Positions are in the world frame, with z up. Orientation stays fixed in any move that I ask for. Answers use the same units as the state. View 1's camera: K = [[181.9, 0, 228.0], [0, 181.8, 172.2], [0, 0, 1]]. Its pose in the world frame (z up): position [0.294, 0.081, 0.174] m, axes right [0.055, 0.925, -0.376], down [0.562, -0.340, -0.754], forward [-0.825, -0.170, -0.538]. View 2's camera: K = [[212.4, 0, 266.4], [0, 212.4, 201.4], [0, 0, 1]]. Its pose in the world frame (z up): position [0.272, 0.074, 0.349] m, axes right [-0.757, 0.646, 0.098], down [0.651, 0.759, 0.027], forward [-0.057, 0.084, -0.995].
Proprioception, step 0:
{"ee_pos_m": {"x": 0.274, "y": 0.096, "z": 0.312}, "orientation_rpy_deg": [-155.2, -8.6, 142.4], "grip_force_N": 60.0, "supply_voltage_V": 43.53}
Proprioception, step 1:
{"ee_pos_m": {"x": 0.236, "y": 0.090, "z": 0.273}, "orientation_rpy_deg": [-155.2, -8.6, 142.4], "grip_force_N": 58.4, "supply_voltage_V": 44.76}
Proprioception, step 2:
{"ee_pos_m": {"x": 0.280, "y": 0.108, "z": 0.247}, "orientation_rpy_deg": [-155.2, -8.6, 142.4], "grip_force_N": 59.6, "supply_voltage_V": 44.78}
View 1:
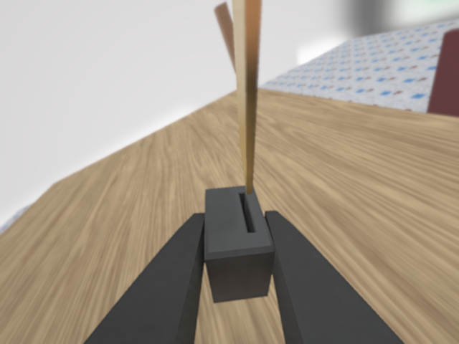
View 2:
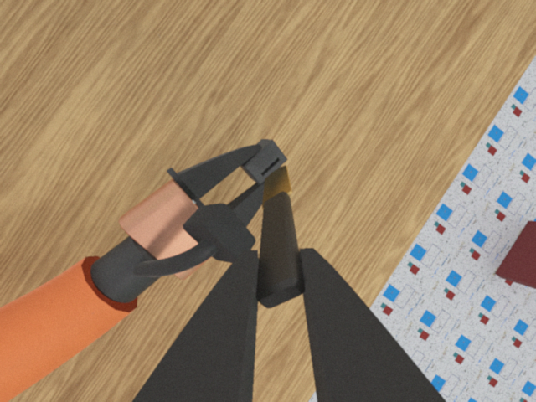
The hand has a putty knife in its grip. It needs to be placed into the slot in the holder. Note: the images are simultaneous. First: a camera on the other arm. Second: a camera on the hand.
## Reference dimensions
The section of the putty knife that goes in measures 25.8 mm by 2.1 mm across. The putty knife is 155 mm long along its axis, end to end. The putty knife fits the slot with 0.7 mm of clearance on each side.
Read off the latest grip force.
59.6 N

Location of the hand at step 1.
{"x": 0.236, "y": 0.090, "z": 0.273}
